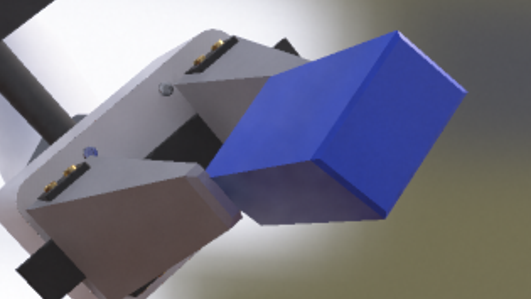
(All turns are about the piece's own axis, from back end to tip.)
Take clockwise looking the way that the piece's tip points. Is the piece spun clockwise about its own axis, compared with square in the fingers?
Yes
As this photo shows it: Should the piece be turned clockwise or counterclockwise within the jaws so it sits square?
Clockwise
